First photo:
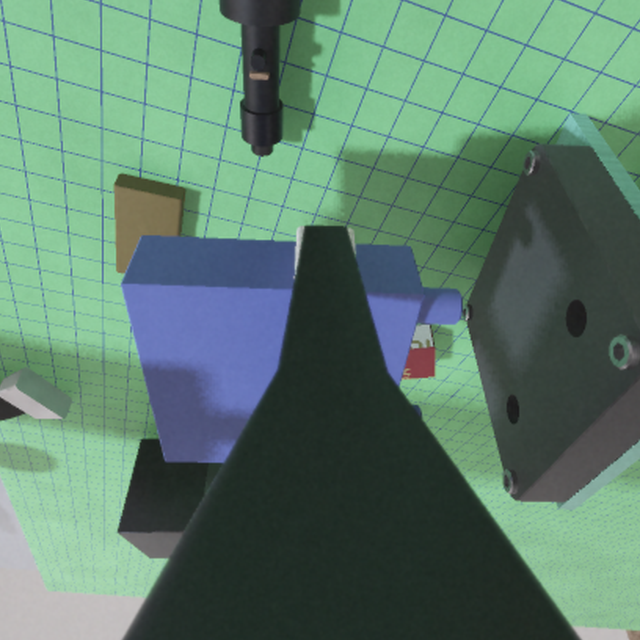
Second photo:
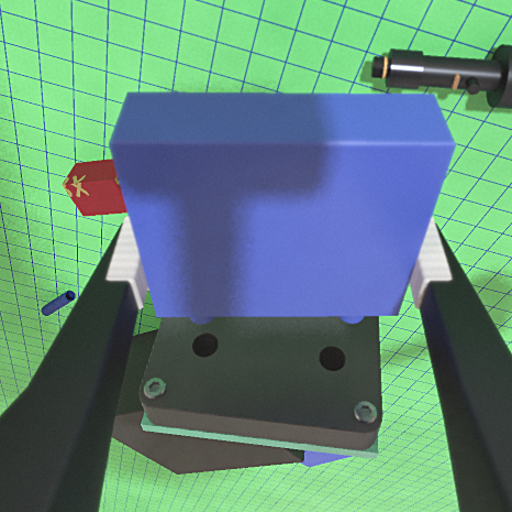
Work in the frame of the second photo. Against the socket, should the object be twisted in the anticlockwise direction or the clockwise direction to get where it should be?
clockwise

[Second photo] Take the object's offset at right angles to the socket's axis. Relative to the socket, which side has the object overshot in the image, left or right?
Right

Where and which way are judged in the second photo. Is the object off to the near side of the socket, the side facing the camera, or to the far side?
near

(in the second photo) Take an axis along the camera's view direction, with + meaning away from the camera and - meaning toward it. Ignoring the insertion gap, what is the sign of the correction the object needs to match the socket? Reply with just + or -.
+

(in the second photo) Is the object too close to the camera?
Yes.
